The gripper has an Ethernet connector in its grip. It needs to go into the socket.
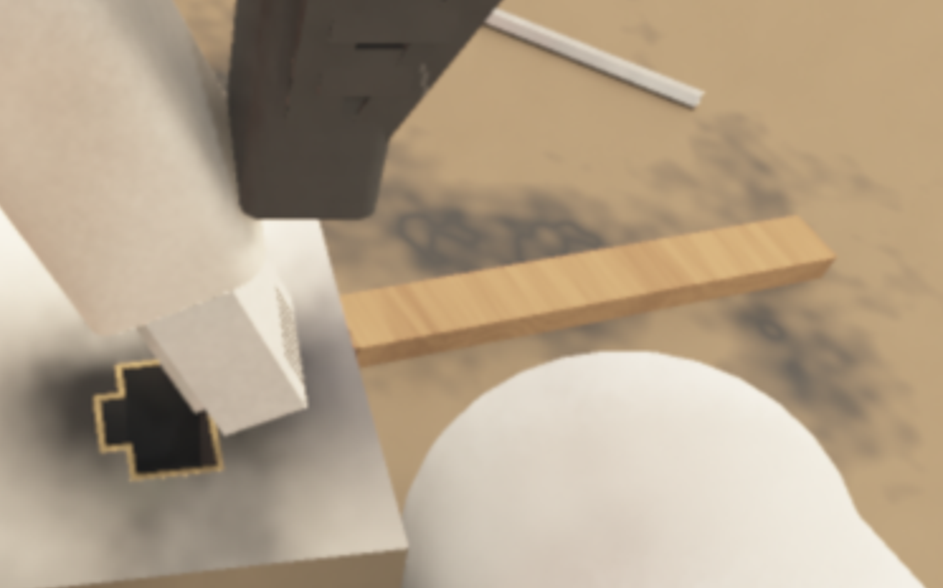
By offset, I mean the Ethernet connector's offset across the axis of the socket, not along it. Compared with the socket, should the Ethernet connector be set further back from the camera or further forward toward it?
Further back
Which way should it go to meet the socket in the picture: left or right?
Left
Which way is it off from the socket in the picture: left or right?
Right
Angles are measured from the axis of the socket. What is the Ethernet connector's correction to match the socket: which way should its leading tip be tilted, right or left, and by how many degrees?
Left, 24 degrees
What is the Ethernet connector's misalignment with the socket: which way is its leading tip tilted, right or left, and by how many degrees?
Right, 24 degrees
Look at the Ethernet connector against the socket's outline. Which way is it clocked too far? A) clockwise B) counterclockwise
A
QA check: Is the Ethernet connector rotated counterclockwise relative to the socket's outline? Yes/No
No
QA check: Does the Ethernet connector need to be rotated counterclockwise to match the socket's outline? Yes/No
Yes
